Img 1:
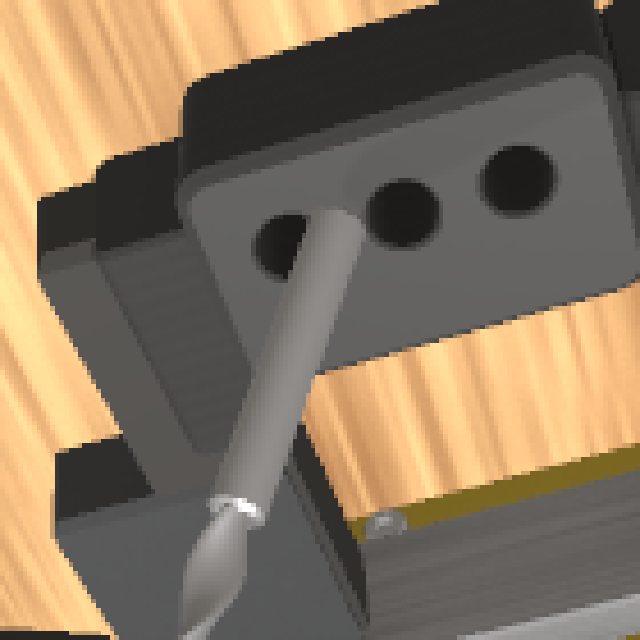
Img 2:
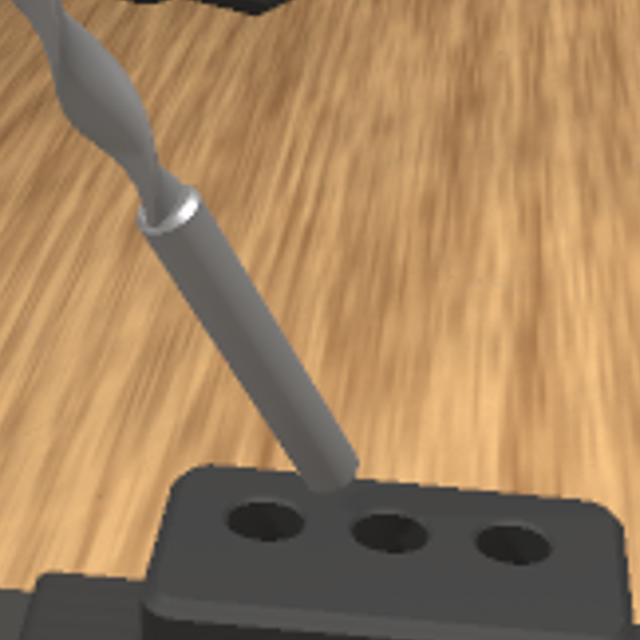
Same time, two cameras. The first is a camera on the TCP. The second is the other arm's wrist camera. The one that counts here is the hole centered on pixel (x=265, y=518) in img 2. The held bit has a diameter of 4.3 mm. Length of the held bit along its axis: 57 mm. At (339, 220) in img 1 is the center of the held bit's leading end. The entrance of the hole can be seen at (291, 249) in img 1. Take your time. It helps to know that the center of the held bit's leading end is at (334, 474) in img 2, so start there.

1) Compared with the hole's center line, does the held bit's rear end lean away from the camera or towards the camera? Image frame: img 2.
Towards

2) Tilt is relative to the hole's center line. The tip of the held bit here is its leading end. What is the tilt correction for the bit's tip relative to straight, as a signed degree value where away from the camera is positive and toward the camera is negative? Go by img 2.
-18°

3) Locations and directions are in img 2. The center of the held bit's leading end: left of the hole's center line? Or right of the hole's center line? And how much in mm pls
Right, 5 mm

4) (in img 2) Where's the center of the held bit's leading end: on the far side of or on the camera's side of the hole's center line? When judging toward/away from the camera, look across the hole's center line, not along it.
Far side
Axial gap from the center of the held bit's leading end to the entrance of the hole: 3 mm
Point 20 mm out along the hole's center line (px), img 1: (293, 398)

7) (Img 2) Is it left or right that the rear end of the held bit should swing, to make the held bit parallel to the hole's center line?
Right

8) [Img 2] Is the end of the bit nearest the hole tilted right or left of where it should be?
right
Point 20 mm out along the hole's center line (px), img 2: (272, 255)
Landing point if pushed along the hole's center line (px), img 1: (338, 202)
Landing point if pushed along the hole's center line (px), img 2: (332, 505)
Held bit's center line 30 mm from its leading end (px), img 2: (129, 148)

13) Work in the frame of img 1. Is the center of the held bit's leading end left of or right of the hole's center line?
Right

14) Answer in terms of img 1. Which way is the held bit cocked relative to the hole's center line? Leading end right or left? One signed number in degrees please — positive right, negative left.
19

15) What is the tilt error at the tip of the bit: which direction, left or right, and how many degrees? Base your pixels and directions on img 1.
Right, 19°

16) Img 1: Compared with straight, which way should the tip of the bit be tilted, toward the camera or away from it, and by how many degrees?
Away from the camera, 25°

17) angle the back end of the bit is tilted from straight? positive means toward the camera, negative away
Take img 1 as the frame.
-25°
